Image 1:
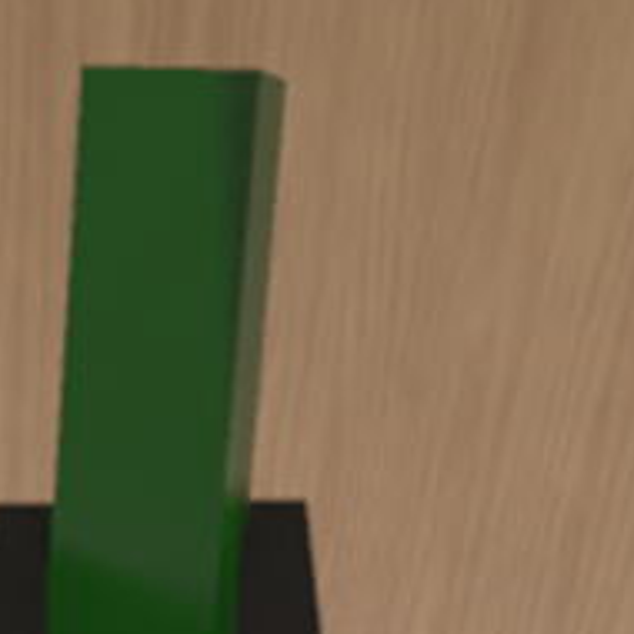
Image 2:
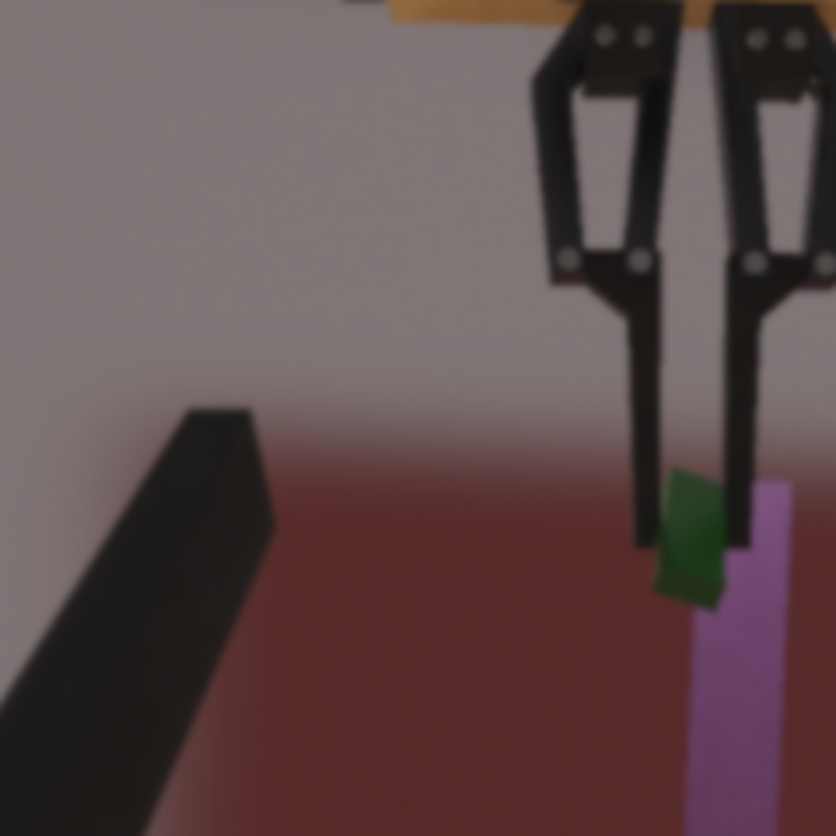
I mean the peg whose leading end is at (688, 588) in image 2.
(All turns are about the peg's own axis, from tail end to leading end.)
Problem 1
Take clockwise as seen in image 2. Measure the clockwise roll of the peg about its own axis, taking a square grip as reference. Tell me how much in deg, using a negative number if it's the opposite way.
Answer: 16
